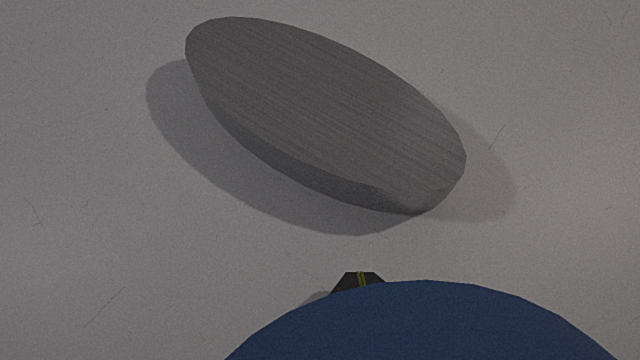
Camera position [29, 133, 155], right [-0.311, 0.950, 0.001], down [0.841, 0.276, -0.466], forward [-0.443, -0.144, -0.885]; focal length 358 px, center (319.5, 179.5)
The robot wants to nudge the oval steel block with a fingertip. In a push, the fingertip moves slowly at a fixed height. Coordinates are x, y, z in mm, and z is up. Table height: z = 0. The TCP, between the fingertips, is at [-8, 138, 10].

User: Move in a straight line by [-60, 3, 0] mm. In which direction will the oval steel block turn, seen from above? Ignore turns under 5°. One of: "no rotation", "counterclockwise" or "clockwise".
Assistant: counterclockwise

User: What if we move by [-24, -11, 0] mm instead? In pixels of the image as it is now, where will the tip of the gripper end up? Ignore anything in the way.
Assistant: [349, 216]

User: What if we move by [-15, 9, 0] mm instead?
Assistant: [390, 249]

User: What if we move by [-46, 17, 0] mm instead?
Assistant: [422, 191]
